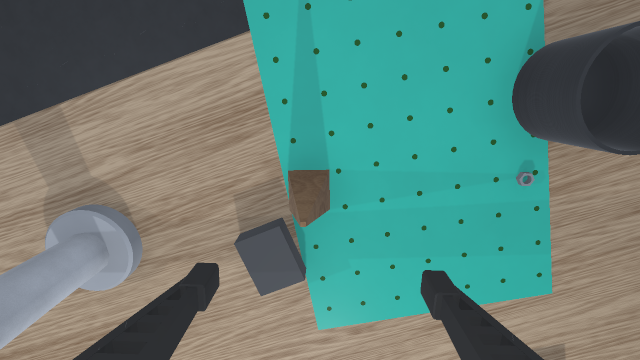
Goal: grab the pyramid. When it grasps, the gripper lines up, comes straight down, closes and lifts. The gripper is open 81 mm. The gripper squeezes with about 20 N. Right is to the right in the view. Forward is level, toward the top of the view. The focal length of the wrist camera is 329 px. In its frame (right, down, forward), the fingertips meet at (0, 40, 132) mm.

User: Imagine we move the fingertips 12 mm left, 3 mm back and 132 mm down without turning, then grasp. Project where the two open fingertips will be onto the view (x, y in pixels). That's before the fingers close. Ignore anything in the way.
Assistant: (256, 192) and (359, 195)

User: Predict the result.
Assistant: The fingers miss it, and close on air.

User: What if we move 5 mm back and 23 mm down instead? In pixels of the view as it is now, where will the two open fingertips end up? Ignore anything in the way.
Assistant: (235, 258) and (406, 264)

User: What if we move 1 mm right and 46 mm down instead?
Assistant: (248, 230) and (398, 235)

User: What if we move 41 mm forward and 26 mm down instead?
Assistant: (231, 162) and (411, 167)

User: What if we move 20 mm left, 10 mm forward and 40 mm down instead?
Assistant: (204, 215) and (361, 220)

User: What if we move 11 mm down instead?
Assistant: (227, 261) and (414, 267)
